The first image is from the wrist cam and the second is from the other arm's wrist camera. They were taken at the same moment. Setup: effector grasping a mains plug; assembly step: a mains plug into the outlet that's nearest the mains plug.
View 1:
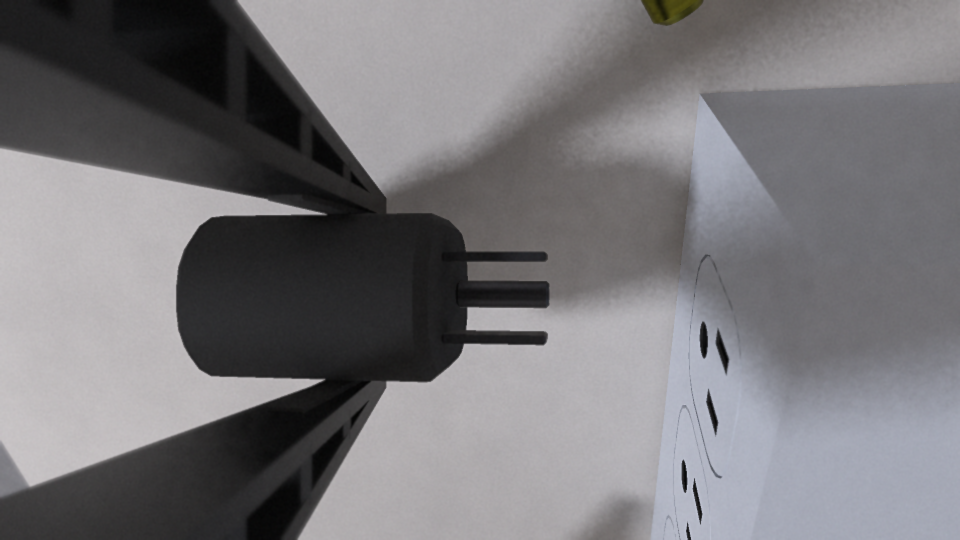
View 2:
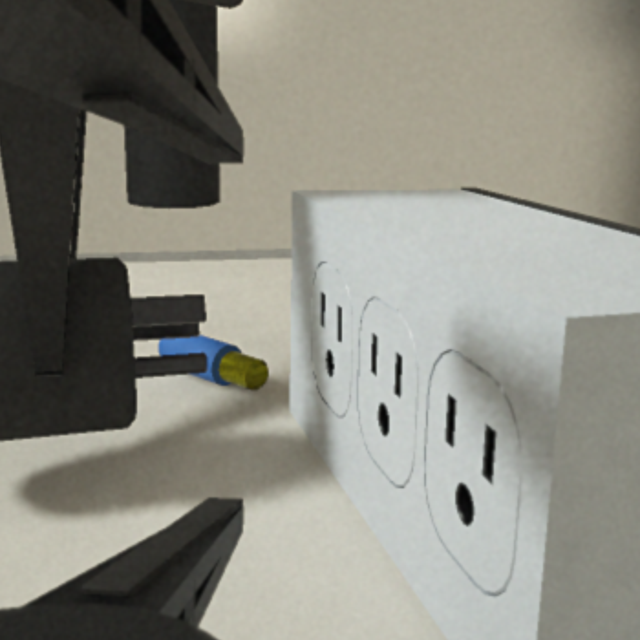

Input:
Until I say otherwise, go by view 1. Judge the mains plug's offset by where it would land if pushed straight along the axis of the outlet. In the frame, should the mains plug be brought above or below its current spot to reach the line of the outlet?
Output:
Below
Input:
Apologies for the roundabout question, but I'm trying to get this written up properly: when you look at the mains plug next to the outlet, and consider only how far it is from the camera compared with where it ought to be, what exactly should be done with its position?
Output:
Move it farther from the camera
